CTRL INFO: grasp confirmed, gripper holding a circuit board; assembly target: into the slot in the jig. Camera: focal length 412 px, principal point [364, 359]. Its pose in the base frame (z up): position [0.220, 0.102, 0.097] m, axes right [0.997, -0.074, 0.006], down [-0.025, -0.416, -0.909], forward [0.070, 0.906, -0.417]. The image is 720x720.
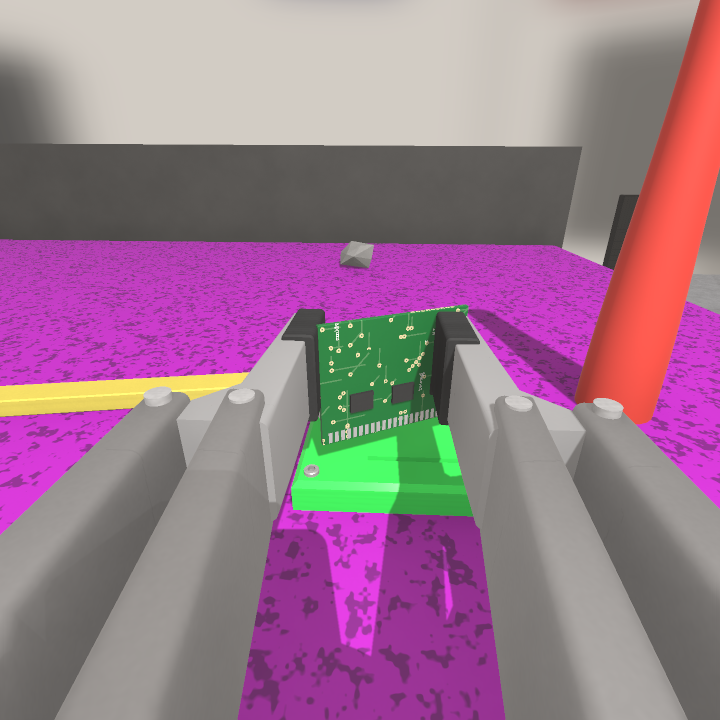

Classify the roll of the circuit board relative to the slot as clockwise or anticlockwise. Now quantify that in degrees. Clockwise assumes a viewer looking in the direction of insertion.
26° anticlockwise
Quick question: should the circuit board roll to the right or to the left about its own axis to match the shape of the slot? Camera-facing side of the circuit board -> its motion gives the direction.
Left
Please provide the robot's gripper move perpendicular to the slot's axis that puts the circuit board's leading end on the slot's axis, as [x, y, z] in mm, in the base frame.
[16.0, -5.2, 0.0]
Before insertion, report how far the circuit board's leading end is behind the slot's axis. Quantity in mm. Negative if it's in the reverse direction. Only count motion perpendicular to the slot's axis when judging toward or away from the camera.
+1.4
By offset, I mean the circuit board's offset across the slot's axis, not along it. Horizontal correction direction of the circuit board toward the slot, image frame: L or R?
R
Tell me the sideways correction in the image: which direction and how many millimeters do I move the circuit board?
Right, 16.8 mm
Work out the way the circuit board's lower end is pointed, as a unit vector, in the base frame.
[0.00, 0.00, -1.00]
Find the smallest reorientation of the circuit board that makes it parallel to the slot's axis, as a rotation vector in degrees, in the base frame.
[0, 0, 0]
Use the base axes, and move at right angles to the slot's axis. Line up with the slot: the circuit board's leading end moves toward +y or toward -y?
-y
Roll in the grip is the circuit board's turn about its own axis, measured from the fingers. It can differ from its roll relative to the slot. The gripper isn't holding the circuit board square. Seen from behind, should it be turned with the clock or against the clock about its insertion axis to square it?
It should be turned with the clock.
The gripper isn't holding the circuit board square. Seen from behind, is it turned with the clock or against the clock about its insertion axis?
It's turned against the clock.
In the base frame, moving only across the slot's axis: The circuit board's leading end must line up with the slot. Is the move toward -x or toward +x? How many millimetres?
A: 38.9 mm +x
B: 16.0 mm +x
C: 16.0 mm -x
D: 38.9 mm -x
B
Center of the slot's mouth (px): [442, 460]
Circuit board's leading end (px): [392, 426]
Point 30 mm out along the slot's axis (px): [450, 379]
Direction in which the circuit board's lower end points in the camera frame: [-0.01, 0.91, 0.42]
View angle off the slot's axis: 52°
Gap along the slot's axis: 10.3 mm
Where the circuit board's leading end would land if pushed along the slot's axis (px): [391, 452]
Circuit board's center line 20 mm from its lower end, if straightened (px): [395, 372]
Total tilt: 0°
